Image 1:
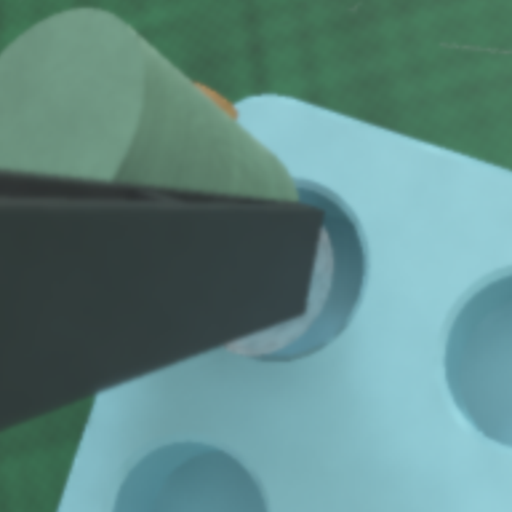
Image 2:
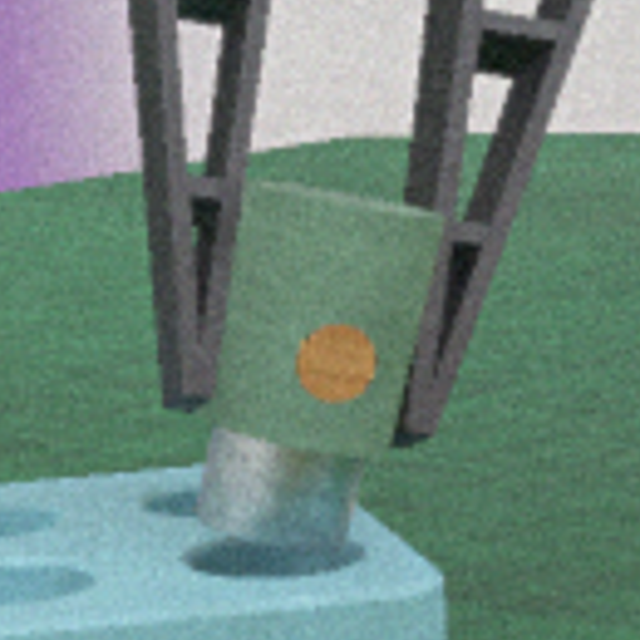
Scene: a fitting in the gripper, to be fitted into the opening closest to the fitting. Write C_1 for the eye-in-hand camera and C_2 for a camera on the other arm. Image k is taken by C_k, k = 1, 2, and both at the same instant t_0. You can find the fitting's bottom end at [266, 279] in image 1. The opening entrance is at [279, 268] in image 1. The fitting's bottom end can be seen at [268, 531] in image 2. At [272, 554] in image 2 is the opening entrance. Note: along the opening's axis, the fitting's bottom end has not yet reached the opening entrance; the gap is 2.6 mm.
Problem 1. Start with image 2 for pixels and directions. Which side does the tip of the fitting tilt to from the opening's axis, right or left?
Left
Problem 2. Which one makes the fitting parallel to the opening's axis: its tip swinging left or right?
Right
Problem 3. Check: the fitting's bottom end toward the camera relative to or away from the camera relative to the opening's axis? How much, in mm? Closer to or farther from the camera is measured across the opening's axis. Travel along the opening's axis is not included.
2 mm away
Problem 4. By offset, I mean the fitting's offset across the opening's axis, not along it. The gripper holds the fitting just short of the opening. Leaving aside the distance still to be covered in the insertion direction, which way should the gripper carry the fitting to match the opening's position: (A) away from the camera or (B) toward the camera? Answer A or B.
B
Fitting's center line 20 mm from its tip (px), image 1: [178, 220]
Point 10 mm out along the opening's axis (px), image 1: [256, 248]
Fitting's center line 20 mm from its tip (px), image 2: [302, 386]
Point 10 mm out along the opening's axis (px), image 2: [269, 481]
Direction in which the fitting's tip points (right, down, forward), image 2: [-0.17, 0.95, 0.25]
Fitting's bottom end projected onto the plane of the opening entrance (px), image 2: [269, 550]
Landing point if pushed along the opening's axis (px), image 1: [273, 284]
